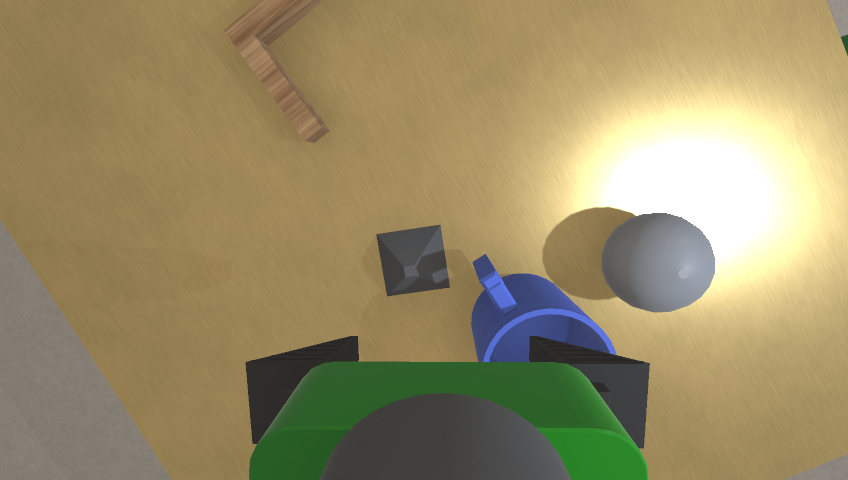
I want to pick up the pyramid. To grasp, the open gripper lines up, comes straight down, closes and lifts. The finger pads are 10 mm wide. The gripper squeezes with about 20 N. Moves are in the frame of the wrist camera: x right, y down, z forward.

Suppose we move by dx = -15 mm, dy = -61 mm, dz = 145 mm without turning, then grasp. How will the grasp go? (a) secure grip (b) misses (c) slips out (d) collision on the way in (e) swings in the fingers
b

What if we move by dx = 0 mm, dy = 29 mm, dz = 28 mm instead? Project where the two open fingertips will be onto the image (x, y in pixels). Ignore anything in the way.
(367, 393) and (514, 394)

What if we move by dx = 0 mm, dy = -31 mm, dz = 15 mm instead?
(363, 268) and (520, 267)

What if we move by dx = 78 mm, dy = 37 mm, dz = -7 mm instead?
(554, 447) and (737, 449)

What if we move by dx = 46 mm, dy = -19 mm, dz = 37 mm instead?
(463, 290) and (604, 290)
